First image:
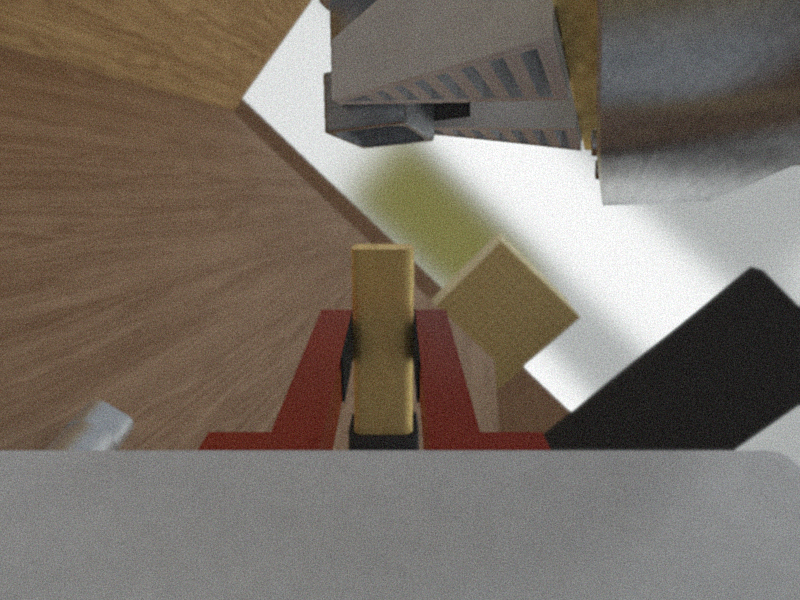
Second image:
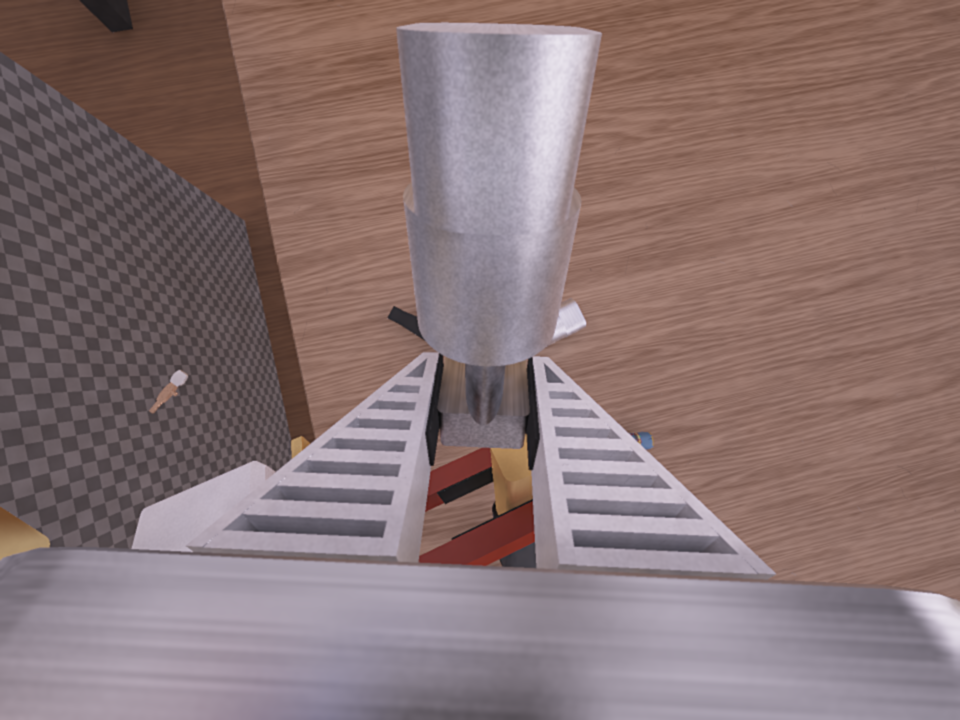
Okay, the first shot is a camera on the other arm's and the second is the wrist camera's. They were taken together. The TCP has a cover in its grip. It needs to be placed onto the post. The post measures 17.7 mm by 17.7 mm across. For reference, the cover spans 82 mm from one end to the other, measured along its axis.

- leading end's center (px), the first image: (381, 137)
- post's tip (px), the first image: (383, 246)
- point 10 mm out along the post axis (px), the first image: (382, 211)
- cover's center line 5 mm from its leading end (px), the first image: (381, 117)
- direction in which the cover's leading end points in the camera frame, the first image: [0.01, 0.99, 0.11]
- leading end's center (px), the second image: (483, 414)
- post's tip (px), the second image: (520, 452)
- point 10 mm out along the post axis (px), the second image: (520, 436)
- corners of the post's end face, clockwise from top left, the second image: (487, 440), (532, 423), (556, 464), (507, 484)
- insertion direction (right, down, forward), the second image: [0.07, 0.69, 0.72]
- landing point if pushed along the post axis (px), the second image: (488, 465)
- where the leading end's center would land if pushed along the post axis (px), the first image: (382, 250)
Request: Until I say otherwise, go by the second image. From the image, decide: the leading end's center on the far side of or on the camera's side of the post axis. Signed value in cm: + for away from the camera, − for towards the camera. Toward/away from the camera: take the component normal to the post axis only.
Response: -0.4
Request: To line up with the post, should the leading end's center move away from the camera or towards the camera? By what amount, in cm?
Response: away, 0.4 cm
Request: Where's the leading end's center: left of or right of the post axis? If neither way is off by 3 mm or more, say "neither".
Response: left
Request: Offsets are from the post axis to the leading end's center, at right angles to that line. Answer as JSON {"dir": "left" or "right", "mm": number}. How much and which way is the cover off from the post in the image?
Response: {"dir": "left", "mm": 11}
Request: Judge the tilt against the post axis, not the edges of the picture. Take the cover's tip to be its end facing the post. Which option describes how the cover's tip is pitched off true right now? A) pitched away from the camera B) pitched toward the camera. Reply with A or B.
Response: B
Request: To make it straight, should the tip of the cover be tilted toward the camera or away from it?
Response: The tip should be tilted 3° away from the camera.
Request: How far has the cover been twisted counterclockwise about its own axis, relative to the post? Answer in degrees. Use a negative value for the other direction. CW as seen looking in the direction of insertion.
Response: -23
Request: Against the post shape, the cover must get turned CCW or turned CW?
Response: CCW
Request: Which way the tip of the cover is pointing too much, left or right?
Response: It points too much to the left.
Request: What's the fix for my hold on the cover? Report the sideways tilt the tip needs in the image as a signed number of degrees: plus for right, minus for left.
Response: 5°
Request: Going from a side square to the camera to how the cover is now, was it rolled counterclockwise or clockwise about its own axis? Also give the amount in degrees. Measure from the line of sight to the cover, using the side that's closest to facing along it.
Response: 0°
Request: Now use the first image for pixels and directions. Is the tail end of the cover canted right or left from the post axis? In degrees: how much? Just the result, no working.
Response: left, 1°
